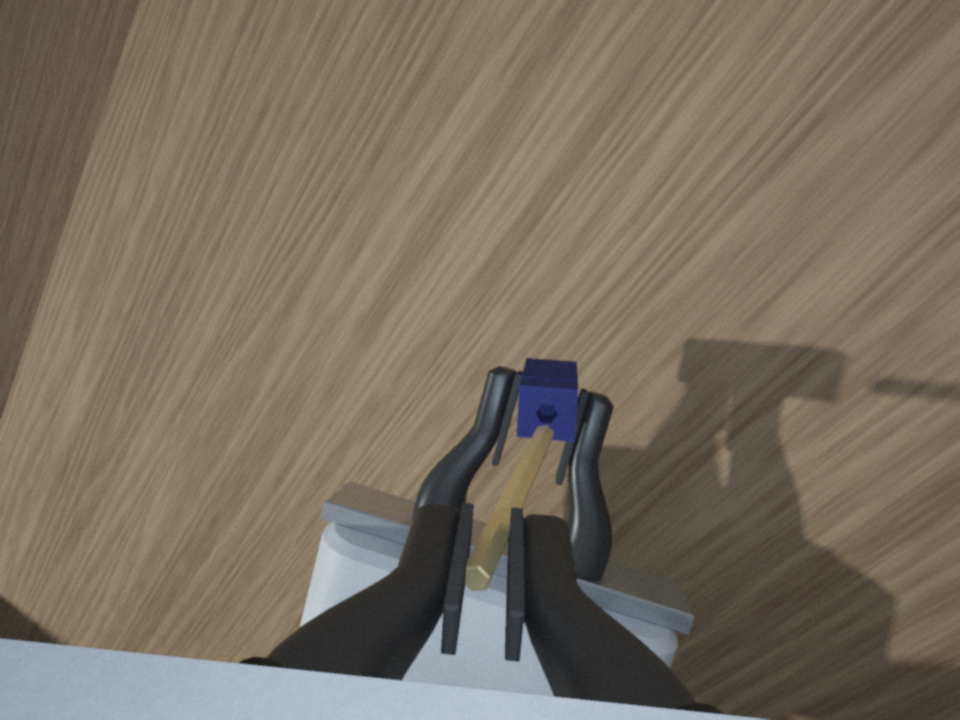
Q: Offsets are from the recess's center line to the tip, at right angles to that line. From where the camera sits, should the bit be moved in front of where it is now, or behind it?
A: in front

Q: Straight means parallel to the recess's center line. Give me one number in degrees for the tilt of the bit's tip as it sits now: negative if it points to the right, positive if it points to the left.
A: -8°

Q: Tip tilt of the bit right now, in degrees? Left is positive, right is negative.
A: -8°

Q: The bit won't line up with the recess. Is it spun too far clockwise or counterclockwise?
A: It's spun 19° too far counterclockwise.

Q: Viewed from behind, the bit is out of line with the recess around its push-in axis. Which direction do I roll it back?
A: Clockwise

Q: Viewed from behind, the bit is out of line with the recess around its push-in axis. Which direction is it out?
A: Counterclockwise
